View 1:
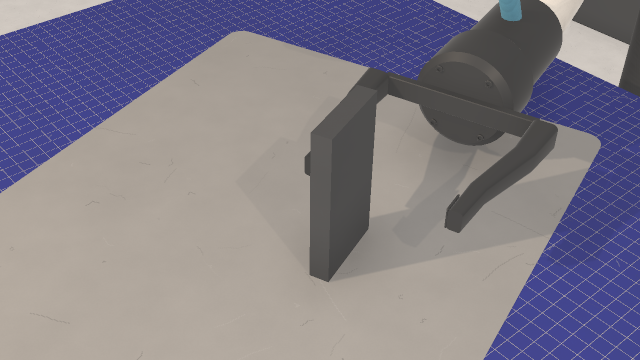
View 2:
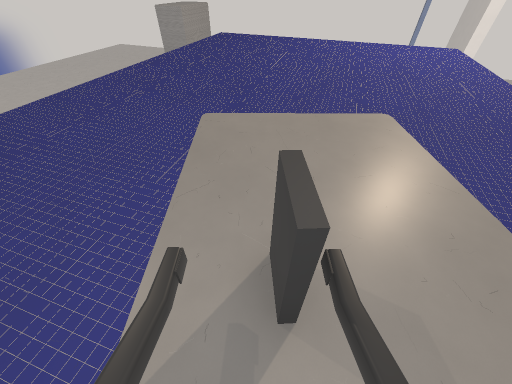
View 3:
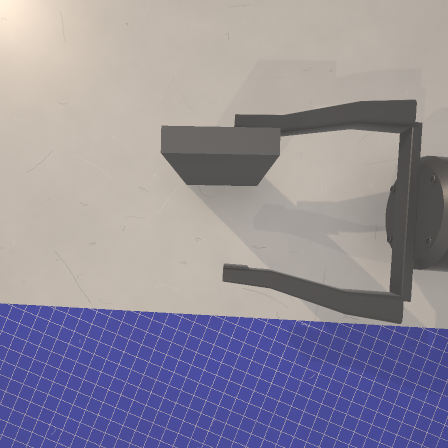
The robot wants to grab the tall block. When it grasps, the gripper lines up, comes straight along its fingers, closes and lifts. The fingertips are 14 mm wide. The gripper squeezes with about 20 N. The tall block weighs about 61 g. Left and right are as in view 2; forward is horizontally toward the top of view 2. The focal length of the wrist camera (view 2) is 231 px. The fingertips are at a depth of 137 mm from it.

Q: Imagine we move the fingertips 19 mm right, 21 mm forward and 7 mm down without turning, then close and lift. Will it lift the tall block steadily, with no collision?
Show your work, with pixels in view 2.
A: Open fingertips: [223, 232] and [342, 233]
Their height above the table: 43 mm
Way in: clear.
The fingers overlap it by 43 mm from their tips.
Width at the pads: 12 mm
Once gripped, the pads press on it head-on.
Weight: about 61 g
Center of mass: [288, 245]
The pads can hold that.
Answer: Yes.

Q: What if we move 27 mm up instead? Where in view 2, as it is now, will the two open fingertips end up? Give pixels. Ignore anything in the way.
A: [175, 223] and [333, 225]

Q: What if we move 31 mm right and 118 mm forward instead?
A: [245, 147] and [329, 148]
